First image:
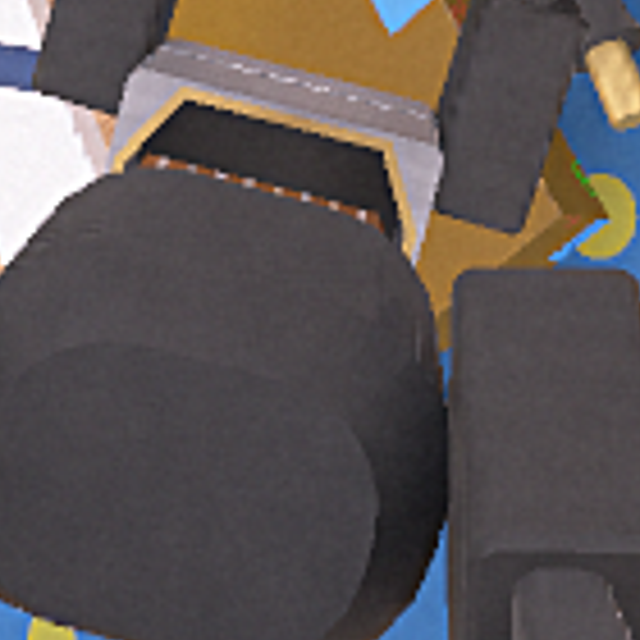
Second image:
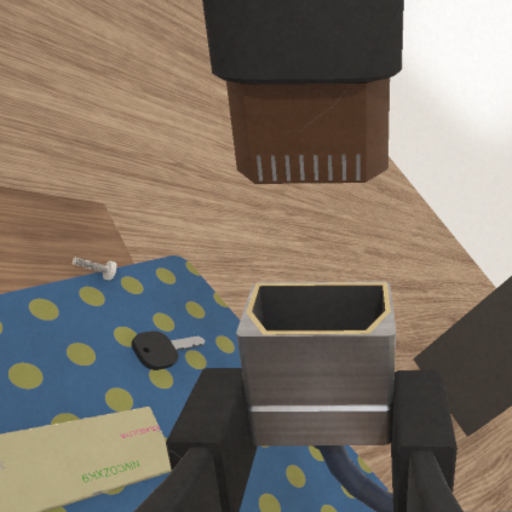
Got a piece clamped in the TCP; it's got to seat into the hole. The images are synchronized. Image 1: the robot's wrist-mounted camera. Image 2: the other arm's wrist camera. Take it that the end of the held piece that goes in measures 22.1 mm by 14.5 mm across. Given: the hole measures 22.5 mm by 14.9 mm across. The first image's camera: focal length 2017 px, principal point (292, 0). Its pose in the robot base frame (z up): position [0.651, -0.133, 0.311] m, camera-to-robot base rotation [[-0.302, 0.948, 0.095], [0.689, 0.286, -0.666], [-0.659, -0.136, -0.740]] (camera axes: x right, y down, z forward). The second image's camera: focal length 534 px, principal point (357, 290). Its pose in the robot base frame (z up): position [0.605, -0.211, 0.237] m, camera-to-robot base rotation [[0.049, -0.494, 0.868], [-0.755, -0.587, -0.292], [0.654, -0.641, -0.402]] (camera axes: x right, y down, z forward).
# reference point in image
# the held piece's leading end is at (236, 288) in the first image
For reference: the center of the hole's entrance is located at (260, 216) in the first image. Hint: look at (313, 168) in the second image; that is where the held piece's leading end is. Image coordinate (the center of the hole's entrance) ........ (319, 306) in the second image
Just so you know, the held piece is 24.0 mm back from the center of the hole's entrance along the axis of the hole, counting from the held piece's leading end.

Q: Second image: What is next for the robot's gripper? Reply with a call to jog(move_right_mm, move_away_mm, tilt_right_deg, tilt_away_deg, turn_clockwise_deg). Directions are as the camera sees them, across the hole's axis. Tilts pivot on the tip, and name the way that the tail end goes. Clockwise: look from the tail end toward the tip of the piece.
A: jog(-0.1, -0.2, 0, 0, 0)
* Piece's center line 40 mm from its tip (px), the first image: (179, 486)
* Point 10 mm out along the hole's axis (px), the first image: (252, 242)
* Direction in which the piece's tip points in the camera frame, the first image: [0.04, -0.09, 1.00]
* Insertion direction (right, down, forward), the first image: [0.04, -0.09, 1.00]
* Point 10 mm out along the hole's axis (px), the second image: (316, 253)
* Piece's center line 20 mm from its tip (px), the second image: (305, 17)
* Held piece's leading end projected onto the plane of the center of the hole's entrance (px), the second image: (319, 306)
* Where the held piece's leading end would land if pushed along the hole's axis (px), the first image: (258, 217)
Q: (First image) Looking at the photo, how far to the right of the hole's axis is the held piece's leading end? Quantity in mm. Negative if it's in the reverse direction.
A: 0
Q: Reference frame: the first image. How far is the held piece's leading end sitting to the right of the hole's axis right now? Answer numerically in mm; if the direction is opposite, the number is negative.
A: 0
